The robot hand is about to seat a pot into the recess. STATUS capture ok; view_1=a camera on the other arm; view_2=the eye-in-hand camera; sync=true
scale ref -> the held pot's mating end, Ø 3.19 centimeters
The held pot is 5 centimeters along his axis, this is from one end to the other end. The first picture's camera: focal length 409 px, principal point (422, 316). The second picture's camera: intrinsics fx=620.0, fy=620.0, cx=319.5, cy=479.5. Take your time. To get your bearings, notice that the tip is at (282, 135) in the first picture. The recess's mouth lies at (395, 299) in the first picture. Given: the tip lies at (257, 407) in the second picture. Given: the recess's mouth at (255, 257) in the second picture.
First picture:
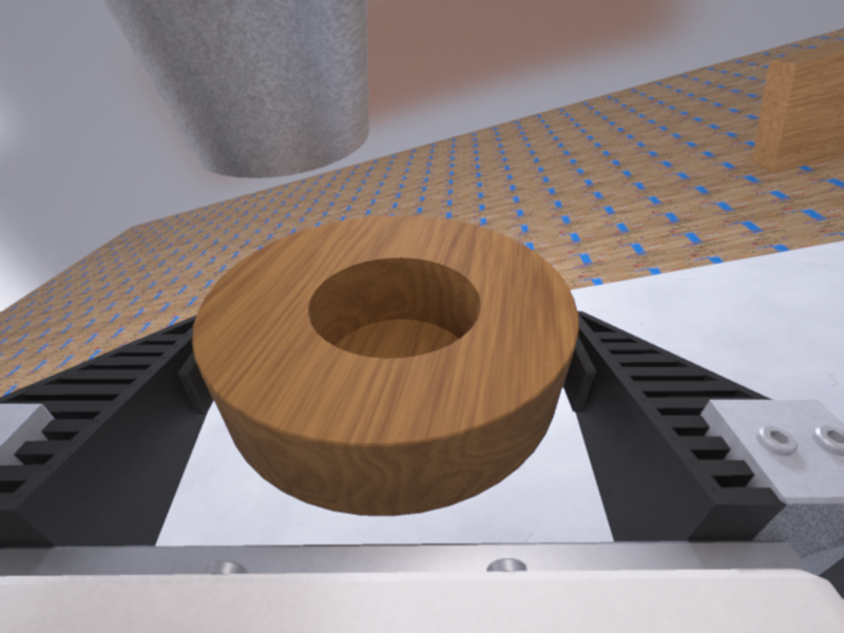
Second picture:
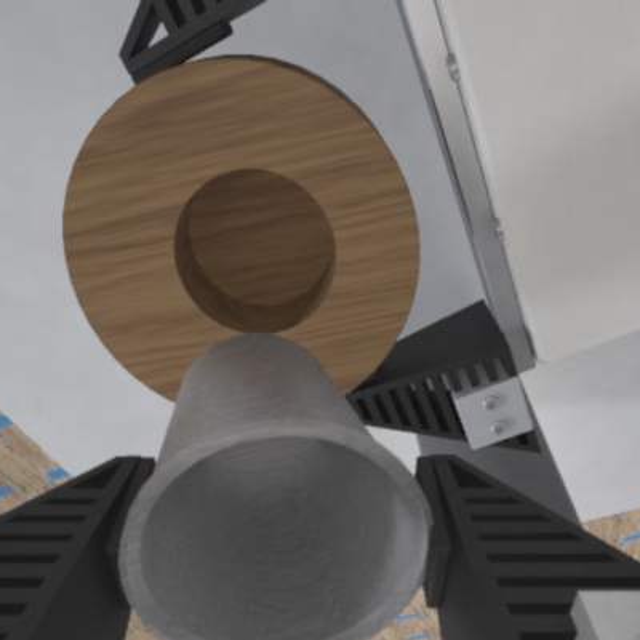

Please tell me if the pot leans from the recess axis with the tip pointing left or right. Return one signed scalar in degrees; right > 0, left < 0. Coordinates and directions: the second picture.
-8

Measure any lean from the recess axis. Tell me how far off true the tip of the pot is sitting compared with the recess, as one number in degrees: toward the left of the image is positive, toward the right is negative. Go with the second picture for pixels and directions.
8°

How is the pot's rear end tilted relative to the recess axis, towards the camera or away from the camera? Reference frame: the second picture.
Towards

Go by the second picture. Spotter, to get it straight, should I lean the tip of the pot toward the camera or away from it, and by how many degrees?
Toward the camera, 5°

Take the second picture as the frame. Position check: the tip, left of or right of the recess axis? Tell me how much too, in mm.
Right, 7 mm

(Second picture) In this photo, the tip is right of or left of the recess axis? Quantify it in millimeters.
Right, 7 mm

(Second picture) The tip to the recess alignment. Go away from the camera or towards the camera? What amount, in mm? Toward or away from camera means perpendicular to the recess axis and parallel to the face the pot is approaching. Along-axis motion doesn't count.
Towards, 20 mm
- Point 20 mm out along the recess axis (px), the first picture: (390, 212)
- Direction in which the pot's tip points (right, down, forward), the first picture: [0.02, 0.69, 0.73]
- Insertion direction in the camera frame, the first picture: [0.00, 0.79, 0.61]
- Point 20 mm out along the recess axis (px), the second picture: (247, 287)
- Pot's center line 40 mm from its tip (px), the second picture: (275, 523)
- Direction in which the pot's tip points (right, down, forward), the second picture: [-0.16, -0.54, 0.83]
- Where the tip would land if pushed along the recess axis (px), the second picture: (266, 343)
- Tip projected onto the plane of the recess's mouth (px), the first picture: (311, 282)
